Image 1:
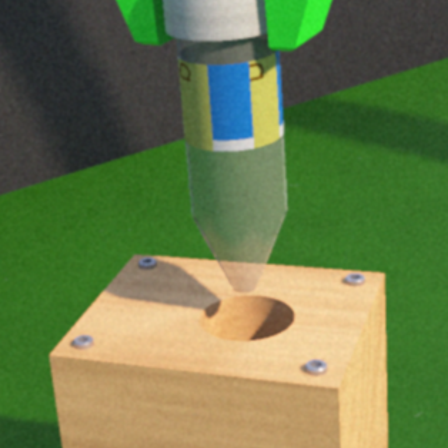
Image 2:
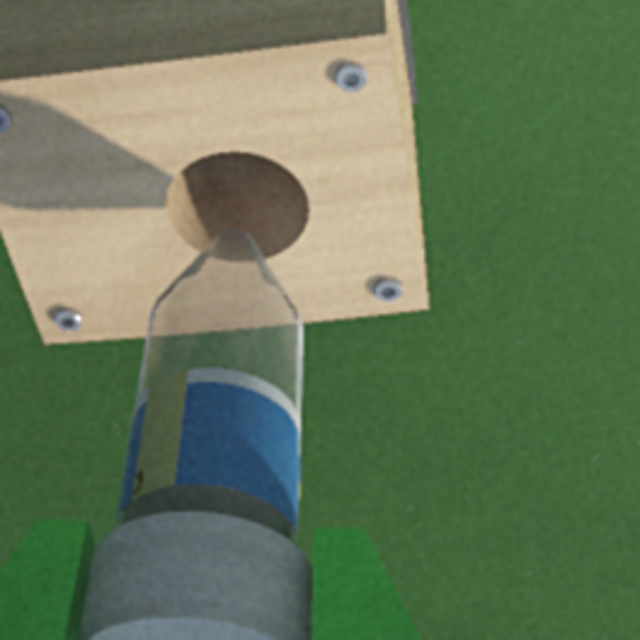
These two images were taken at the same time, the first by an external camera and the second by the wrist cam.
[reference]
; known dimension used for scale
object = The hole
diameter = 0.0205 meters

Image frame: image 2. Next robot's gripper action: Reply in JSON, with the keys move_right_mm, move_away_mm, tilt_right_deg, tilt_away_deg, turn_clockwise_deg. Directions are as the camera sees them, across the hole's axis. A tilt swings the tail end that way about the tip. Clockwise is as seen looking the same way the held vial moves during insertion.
{"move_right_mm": 0.0, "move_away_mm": 0.0, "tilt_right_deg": 0, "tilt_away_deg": 0, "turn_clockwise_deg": 0}
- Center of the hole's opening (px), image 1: [246, 317]
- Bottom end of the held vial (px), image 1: [244, 287]
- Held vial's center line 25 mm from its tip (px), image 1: [236, 177]
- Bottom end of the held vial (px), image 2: [234, 240]
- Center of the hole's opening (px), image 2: [237, 208]
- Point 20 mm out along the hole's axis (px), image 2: [228, 303]
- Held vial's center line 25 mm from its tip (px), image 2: [221, 369]
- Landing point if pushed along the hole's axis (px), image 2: [237, 208]
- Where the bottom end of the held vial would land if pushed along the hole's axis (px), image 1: [246, 317]

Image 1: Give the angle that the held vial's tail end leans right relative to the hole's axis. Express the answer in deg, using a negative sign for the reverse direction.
0
